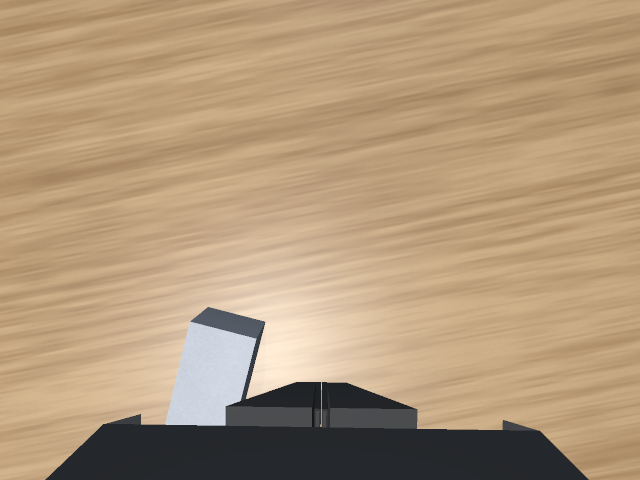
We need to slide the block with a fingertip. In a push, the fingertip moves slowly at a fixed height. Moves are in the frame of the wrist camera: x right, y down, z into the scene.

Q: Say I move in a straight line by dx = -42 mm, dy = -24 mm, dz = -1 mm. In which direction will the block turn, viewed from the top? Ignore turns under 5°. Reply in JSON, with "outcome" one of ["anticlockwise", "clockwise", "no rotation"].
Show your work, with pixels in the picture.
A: The push goes from [321, 405] to [199, 335].
In the picture, it goes mostly left.
The center of mass is at [216, 379].
The push's line passes above the center of mass.
Pushing left, above the center of mass, turns it counterclockwise.
Answer: {"outcome": "anticlockwise"}
